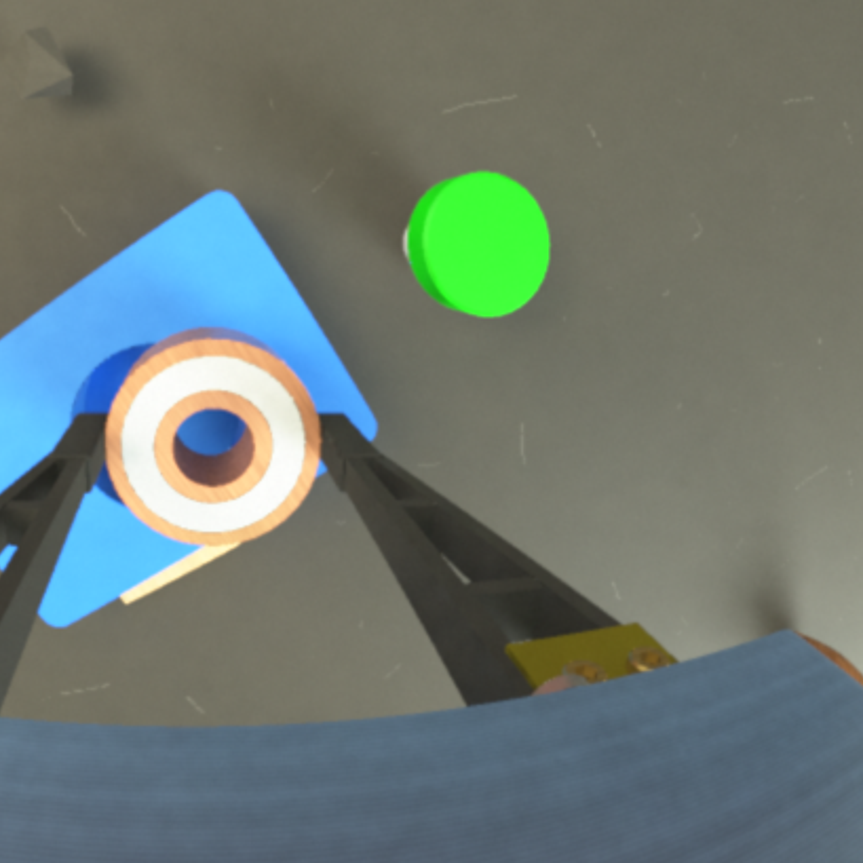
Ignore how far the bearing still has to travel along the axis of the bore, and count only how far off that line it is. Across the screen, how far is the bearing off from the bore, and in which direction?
13.3 mm to the right
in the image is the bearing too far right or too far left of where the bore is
too far right
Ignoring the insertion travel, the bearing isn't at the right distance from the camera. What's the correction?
Move it farther from the camera.
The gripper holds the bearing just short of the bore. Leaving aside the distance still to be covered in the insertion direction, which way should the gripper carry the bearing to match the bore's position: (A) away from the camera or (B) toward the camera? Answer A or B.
A
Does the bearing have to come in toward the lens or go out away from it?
out
